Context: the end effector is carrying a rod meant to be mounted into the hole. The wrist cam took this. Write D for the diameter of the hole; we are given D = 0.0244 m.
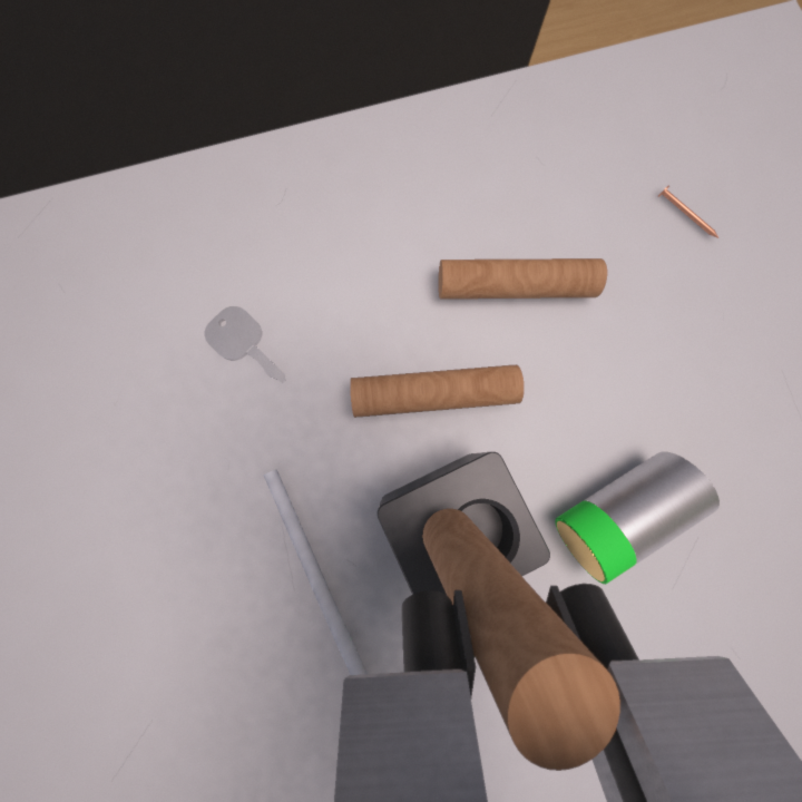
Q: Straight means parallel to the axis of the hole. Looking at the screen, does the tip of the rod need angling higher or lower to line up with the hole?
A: Lower

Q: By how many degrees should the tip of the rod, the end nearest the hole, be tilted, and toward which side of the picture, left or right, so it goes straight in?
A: 6° to the right

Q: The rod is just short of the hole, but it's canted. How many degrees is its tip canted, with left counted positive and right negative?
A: +6°

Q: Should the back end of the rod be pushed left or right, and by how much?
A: Left, 6°

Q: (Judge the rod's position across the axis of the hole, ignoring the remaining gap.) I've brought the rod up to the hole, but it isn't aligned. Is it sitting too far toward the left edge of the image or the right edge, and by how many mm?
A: The left edge, 14 mm

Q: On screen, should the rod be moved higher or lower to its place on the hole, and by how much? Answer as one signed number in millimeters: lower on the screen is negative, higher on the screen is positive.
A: -1 mm

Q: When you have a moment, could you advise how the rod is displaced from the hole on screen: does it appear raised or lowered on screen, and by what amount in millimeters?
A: Raised, 1 mm

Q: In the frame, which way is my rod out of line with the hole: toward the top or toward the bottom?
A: top
